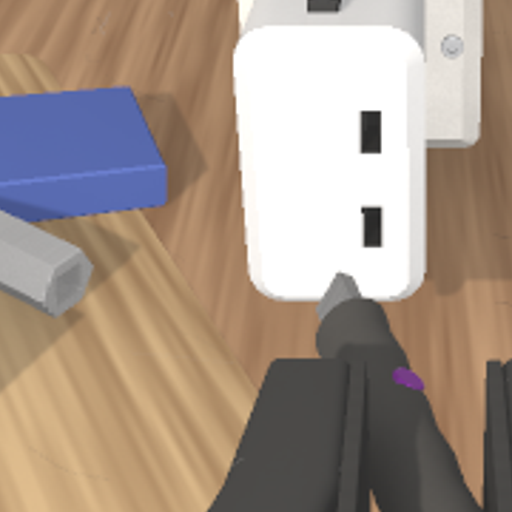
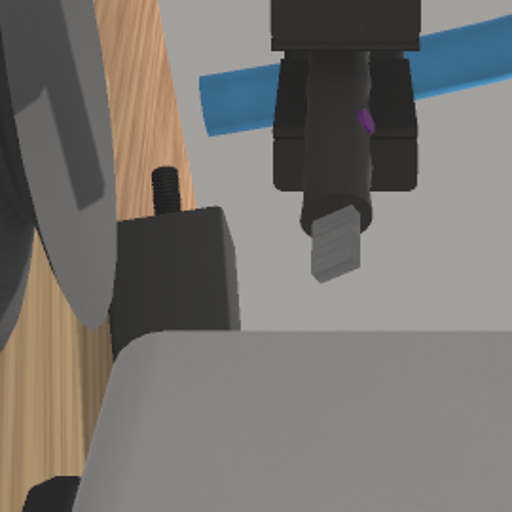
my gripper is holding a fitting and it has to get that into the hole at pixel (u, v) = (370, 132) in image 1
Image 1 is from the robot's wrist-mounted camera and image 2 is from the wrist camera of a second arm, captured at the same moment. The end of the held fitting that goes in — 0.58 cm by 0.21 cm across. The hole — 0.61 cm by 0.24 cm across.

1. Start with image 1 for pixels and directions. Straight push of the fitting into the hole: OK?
Not yet. Swing the fitting's rear end 17 deg left and 3 deg away from the camera, pivoting on its leading end. Turn it 31 deg counterclockwise, as seen from its rear end. Shift the fitting 2.5 mm right and 8.6 mm toward the camera. Then push it straight in.
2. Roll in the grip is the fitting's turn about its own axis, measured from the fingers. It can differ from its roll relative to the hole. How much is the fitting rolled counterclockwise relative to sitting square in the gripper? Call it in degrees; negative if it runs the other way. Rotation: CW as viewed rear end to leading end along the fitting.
-31
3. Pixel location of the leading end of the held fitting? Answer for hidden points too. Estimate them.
(333,291)
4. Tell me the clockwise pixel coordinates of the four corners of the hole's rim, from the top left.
(361,112), (378,112), (379,151), (362,151)
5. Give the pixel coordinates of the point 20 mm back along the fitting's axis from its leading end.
(375,387)
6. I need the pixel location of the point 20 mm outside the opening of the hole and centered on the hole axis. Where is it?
(363,201)
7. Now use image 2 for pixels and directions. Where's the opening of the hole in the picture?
(416,384)
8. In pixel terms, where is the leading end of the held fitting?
(335,271)
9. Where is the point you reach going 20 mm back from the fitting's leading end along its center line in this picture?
(337,158)
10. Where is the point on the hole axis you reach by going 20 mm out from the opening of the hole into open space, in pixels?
(407,280)
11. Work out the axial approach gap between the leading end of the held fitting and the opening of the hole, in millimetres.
28.2 mm
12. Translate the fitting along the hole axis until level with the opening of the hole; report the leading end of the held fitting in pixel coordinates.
(334,413)
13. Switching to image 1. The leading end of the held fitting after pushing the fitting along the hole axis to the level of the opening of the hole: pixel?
(347,183)
